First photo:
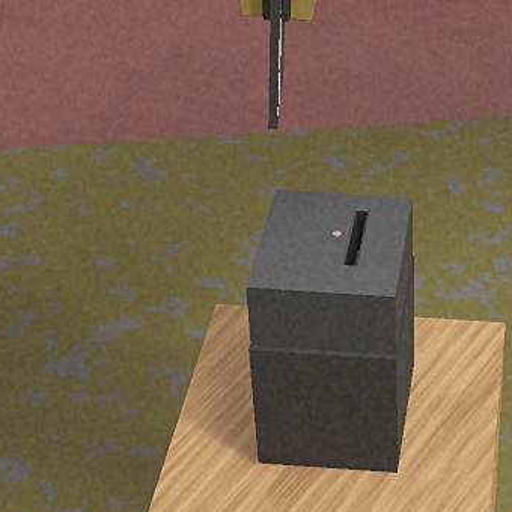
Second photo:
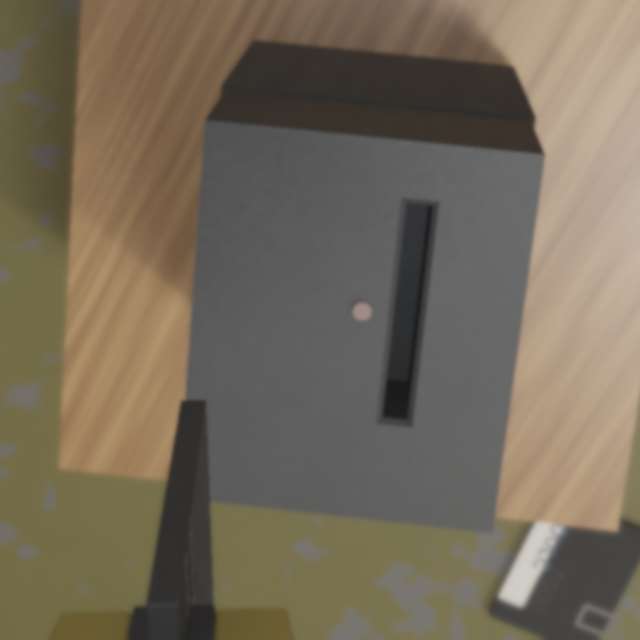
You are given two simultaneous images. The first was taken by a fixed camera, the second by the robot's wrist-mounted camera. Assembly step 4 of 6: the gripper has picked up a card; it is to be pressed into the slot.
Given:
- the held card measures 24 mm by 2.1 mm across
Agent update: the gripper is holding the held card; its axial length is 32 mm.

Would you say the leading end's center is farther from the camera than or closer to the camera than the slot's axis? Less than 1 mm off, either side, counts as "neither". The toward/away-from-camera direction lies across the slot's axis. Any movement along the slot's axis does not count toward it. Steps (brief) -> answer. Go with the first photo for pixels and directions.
The first photo: leading end at (276, 101), slot at (356, 235)
The second photo: leading end at (199, 530), slot at (406, 315)
Let g be the gap along the axis, d the offset away from the first photo's camera, and s the offset to the right in the first photo
s ≈ -17.8 mm
In the first photo it looks 30.9 mm out along the axis: 0.83 g + 0.56 d + 0.02 s = 30.9
In the second photo it looks 18.2 mm out along the axis: 0.32 g - 0.95 d - 0.05 s = 18.2
Solving: g = 40.7 mm, d = -4.5 mm
Answer: closer
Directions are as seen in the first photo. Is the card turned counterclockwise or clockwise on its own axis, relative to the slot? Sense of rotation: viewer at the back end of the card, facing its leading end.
counterclockwise
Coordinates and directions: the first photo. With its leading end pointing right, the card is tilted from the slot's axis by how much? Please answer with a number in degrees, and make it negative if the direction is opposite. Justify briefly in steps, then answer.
Leading end at (276, 101)
20 mm back along its center line: (277, 21)
If it were straight, that would be at (271, 20)
The difference has a component of 6.7 px right
At about 4.55 px/mm, that's 6.7 / 4.55 = 1.5 mm
Its back end leans asin(1.5 / 20) = 4° that way, so its leading end points left
Answer: -4
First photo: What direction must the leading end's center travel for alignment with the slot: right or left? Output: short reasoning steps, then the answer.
Leading end at (276, 101), slot at (356, 235)
Gap along the axis ≈ 40.6 mm
Pushed straight in, it lands at (285, 248)
Its miss has a component of 71.5 px left
Scale that way ≈ 4.02 px/mm
Offset = 71.5 / 4.02 = 17.8 mm
Answer: right
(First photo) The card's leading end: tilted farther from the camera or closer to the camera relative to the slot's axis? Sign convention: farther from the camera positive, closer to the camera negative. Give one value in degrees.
2
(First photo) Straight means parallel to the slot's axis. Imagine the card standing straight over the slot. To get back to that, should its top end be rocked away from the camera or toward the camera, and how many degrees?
Away from the camera, 2 degrees.
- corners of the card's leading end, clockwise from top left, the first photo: (274, 74), (283, 75), (277, 129), (268, 129)
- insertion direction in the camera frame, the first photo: [-0.03, 0.75, 0.67]
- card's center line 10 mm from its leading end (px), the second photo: (191, 591)
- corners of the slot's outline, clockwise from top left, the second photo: (406, 203), (433, 206), (407, 422), (381, 419)
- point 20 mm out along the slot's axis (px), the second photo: (406, 381)
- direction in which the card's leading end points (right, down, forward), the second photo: [-0.01, -0.31, 0.95]
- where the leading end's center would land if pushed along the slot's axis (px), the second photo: (247, 363)
